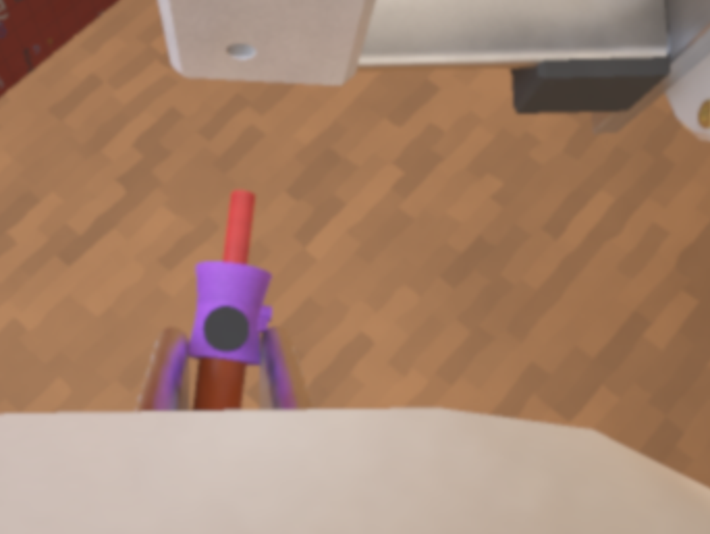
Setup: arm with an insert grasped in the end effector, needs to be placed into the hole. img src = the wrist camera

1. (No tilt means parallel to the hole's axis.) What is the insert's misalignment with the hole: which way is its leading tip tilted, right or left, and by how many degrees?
Right, 4 degrees
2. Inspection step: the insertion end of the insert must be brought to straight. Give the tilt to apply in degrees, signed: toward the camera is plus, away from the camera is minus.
-2°
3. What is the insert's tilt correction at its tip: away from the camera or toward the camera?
The tip needs 2° away from the camera.
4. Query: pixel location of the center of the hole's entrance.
(240,51)
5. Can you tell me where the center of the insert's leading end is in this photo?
(243,193)
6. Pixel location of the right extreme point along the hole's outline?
(254,52)
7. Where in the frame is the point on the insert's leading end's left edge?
(231,192)
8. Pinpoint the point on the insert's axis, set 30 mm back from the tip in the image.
(220,382)
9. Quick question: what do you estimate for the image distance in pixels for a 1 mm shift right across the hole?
6.3
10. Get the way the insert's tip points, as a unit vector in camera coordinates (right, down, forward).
[0.12, -0.99, 0.07]
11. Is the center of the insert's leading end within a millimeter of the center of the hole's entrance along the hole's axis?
No
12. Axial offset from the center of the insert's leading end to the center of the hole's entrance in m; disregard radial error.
0.0228 m
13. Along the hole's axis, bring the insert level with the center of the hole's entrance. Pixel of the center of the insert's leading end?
(251,55)
